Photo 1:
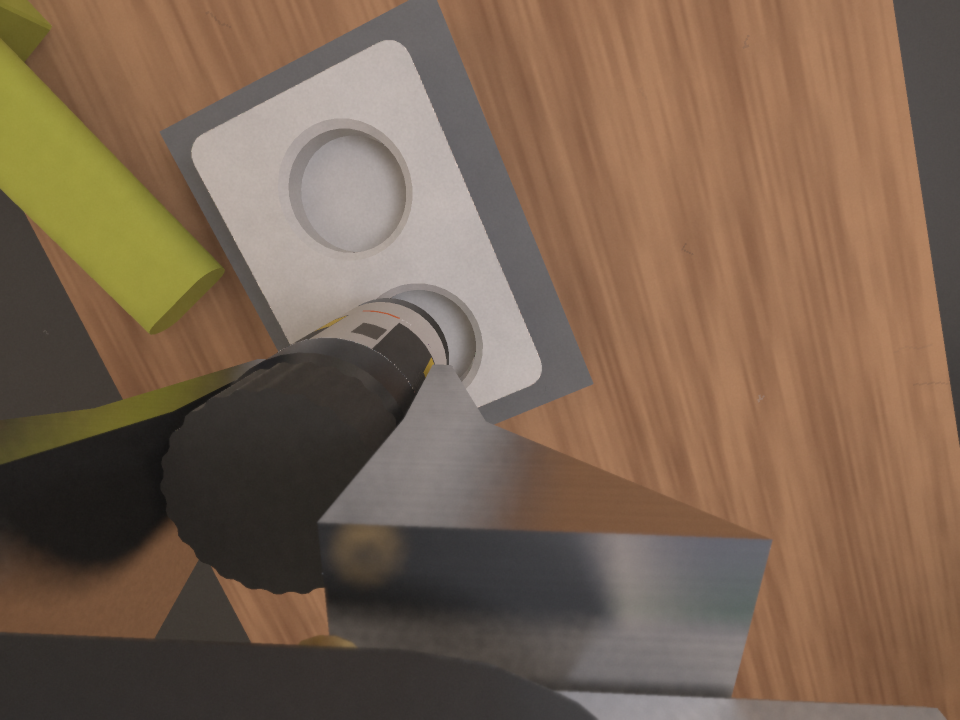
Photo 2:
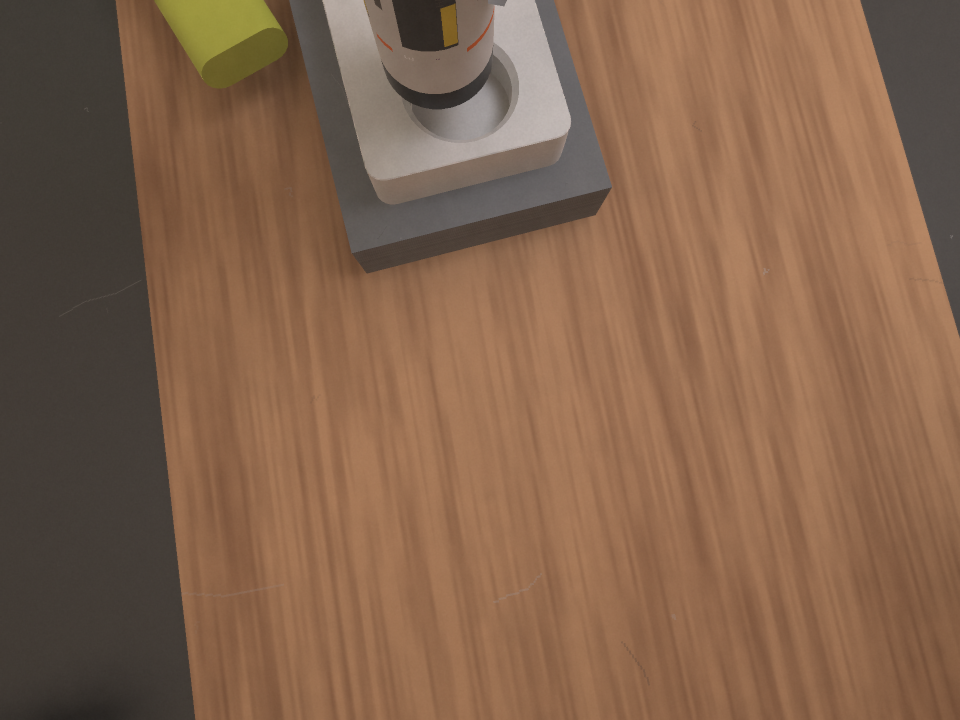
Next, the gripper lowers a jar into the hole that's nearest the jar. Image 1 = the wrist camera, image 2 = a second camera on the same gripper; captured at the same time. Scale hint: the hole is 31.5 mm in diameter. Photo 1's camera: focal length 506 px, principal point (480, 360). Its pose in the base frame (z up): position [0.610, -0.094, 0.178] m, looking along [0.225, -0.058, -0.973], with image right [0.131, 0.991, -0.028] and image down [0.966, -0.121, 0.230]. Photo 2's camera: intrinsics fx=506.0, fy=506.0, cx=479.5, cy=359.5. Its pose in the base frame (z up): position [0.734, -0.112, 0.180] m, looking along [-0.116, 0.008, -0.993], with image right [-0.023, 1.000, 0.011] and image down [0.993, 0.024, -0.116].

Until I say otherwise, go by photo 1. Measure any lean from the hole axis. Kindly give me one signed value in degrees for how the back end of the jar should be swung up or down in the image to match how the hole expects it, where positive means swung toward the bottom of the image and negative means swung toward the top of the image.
-2°

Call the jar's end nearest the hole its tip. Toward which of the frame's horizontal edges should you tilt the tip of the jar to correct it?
Toward the bottom edge
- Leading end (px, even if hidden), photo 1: (392, 354)
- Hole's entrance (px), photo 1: (419, 347)
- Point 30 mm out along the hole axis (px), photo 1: (399, 374)
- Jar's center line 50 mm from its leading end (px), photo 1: (329, 430)
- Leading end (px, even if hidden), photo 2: (438, 61)
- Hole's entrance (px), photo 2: (460, 86)
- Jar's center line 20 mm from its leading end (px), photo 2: (431, 5)
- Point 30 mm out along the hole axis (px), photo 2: (456, 5)
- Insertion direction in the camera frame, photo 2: [-0.01, 0.12, 0.99]
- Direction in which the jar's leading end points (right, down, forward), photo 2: [0.00, 0.09, 1.00]
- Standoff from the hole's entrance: 9.6 mm
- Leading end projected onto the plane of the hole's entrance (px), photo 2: (440, 84)
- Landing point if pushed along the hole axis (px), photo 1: (398, 347)
